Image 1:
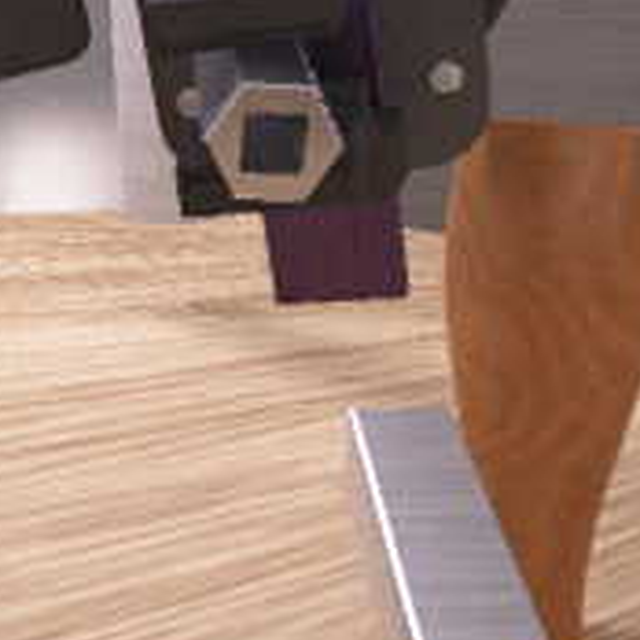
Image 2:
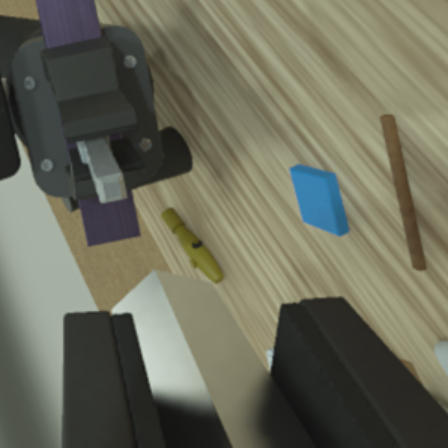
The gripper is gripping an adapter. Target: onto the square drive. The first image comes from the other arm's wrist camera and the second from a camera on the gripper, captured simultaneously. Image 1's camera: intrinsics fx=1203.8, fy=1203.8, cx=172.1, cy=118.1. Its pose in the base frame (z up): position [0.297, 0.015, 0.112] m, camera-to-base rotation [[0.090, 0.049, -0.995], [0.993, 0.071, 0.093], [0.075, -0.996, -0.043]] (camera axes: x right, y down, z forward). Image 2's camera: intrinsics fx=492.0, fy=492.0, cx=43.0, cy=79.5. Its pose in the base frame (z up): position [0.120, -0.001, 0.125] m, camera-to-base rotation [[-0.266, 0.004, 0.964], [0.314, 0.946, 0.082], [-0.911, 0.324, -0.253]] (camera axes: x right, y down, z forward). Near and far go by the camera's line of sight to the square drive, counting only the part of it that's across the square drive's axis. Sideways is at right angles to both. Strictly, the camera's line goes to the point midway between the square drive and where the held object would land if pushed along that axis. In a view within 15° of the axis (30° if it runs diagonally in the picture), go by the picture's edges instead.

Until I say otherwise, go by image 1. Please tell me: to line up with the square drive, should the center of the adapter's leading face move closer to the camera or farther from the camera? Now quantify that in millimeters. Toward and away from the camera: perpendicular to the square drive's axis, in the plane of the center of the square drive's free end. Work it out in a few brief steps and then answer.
Image 1: leading end at (273, 144), square drive at (394, 441)
Image 2: leading end at (168, 321), square drive at (112, 190)
Let g be the gap along the axis, d the offset away from image 1's camera, and s the offset to the right in image 1
s ≈ -2.3 mm
In image 1 it looks 31.4 mm out along the axis: 0.59 g - 0.81 d - 0.02 s = 31.4
In image 2 it looks 17.2 mm out along the axis: 0.37 g + 0.42 d + 0.83 s = 17.2
Solving: g = 52.3 mm, d = -0.6 mm
Final answer: 0.6 mm farther
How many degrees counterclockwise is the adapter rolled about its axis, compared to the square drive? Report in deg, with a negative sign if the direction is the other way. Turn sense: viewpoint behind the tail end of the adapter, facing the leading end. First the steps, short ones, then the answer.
Across its leading end, its midline runs from (207, 140) to (340, 147)
Matched to the square drive, that would run from (206, 145) to (340, 143)
So it's rolled about 4° counterclockwise
Final answer: 4
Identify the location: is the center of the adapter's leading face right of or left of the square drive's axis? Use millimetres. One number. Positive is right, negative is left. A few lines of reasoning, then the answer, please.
Leading end at (273, 144), square drive at (394, 441)
Gap along the axis ≈ 52.3 mm
Pushed straight on, it lands at (355, 441)
Its miss has a component of 37.3 px left
Scale that way ≈ 16.17 px/mm
Offset = 37.3 / 16.17 = 2.3 mm
Final answer: -2.3
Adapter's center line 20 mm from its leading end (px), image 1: (257, 84)
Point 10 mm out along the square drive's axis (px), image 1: (366, 357)
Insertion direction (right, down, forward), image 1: [0.02, 0.33, -0.94]
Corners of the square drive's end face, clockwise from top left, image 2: (98, 181), (121, 177), (125, 198), (103, 202)
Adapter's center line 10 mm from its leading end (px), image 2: (192, 380)
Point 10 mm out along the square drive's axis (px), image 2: (119, 206)
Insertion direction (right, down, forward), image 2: [-0.01, -0.13, 0.99]
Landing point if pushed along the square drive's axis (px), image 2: (109, 180)
